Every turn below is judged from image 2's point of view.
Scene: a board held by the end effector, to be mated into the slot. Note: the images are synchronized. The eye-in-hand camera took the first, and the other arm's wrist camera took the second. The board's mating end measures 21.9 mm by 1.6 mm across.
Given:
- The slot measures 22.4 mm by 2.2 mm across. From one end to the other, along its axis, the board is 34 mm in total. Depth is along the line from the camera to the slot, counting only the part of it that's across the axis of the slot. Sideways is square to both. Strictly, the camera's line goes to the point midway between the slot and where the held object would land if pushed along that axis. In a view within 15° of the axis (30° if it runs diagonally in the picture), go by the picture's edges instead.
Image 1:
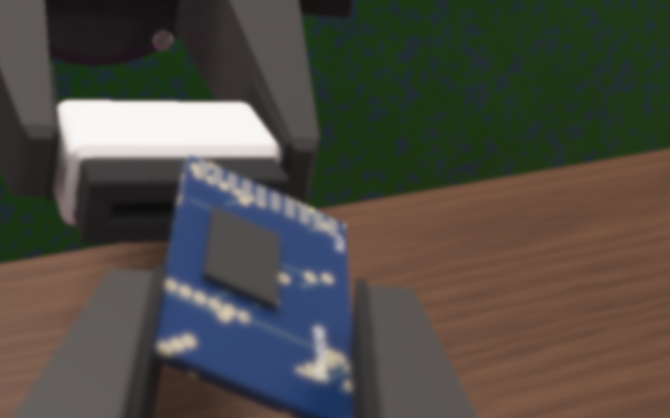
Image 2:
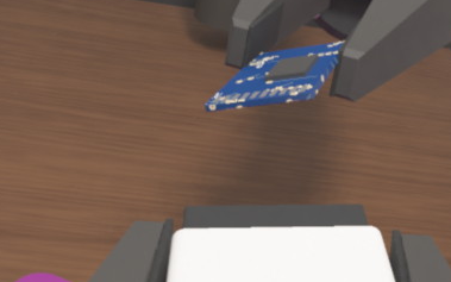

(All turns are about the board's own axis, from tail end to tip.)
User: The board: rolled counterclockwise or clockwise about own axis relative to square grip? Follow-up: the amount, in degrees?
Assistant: 24° counterclockwise
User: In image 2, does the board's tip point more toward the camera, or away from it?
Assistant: Toward
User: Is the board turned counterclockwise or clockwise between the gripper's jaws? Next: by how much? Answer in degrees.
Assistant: 24° counterclockwise
